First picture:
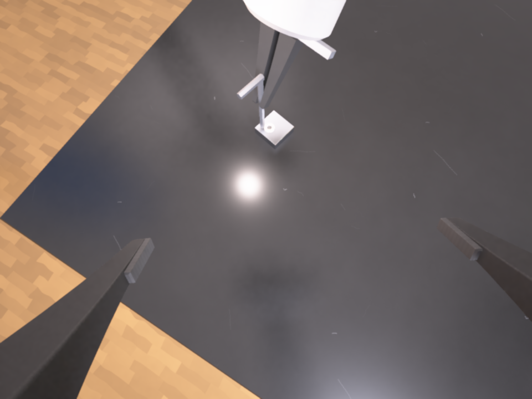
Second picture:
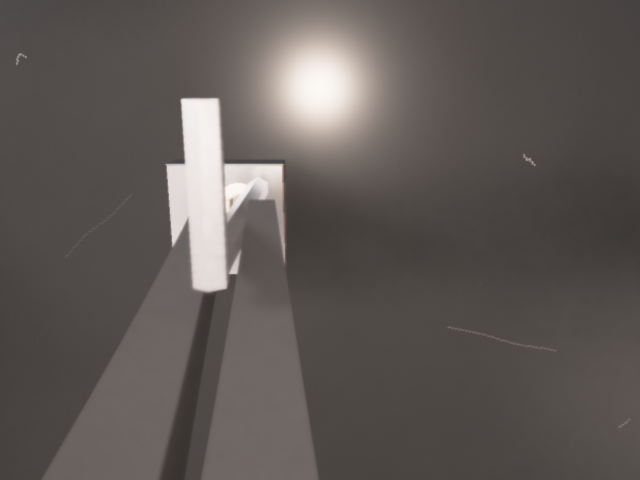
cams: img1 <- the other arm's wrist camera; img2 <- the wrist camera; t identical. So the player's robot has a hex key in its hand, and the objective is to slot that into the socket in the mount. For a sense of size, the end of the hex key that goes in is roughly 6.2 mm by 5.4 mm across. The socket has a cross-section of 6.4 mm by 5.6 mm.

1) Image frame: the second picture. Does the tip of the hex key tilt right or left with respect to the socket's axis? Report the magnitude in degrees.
0 deg
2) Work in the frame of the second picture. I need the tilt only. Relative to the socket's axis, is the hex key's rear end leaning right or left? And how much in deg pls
0 deg
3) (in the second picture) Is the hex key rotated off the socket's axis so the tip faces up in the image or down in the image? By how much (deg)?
0 deg
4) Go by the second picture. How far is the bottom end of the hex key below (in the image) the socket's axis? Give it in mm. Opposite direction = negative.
-5.9
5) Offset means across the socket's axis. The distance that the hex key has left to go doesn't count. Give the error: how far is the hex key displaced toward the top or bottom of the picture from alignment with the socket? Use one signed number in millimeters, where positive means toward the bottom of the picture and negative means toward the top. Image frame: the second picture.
-5.9 mm
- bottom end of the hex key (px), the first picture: (262, 126)
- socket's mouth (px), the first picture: (269, 127)
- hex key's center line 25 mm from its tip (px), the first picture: (261, 113)
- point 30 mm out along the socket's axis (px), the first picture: (269, 111)
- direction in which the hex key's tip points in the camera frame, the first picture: [0.01, 0.27, 0.96]
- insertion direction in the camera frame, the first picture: [0.01, 0.27, 0.96]
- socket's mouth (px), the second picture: (238, 205)
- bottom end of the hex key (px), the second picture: (258, 187)
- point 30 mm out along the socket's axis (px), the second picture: (221, 230)
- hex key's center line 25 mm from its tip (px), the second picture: (248, 204)
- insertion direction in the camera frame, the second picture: [0.00, -0.26, 0.96]
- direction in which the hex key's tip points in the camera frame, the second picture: [0.00, -0.26, 0.96]
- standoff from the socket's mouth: 1.7 mm
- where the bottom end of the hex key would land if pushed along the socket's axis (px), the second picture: (259, 186)
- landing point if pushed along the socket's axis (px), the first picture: (262, 127)
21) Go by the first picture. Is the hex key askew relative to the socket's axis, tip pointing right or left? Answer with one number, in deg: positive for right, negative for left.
0
